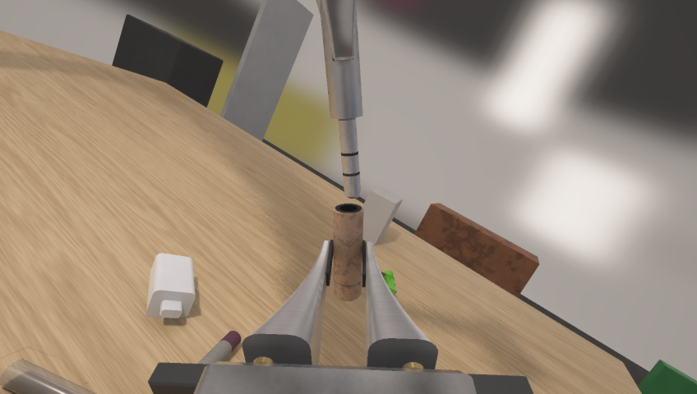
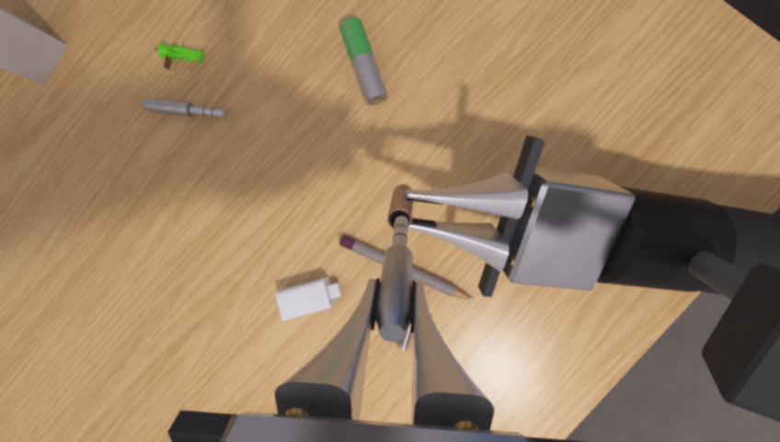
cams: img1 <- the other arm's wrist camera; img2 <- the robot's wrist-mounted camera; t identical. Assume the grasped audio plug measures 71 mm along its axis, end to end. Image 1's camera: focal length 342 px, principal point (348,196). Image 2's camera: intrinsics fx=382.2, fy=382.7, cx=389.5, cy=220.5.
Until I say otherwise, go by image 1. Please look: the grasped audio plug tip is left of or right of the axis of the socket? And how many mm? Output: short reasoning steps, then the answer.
Tip at (353,196), socket at (348,208)
Gap along the axis ≈ 5.2 mm
Pushed straight in, it lands at (352,209)
Its miss has a component of 4.5 px right
Scale that way ≈ 2.59 px/mm
Offset = 4.5 / 2.59 = 1.7 mm
Final answer: 1.7 mm right
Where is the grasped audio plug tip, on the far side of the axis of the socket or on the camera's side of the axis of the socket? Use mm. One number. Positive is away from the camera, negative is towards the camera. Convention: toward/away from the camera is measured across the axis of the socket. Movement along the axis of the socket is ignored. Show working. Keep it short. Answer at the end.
Image 1: tip at (353,196), socket at (348,208)
Image 2: tip at (401,221), socket at (399,219)
Let g be the gap along the axis, d the offset away from image 1's camera, and s the offset to the right in image 1
s ≈ 1.7 mm
In image 1 it looks 4.5 mm out along the axis: 0.93 g + 0.36 d = 4.5
In image 2 it looks 1.0 mm across the axis (right is positive): -1.0 d + 0.04 s = 1.0
Solving: g = 5.2 mm, d = -0.9 mm
Final answer: -0.9
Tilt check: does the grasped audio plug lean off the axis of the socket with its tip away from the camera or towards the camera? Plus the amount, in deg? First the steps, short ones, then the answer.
If it were straight, the grasped audio plug would be seen about 71° from end-on
It's seen about 70° from end-on
Its tail end leans 71 - 70 = 1° towards the camera, so its tip points away from the camera
Final answer: 1° away
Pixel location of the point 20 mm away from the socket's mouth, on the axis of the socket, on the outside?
(349,157)
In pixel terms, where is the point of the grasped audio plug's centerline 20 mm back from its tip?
(348,144)
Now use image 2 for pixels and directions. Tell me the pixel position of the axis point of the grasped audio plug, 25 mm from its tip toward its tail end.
(398,250)
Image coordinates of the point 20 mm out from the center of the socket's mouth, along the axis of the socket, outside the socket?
(397,237)
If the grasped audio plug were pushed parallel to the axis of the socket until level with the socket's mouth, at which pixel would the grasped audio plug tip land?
(402,217)
